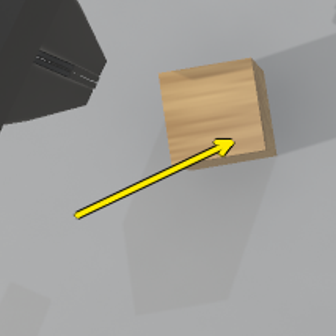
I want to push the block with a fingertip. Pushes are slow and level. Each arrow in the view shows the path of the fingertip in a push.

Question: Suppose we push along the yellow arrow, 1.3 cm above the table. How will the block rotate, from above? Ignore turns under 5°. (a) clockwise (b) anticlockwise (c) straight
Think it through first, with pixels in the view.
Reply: The push goes from [77, 215] to [230, 142].
In the view, it goes mostly right.
The center of mass is at [219, 116].
The push's line passes below the center of mass.
Pushing right, below the center of mass, turns it counterclockwise.
Answer: b
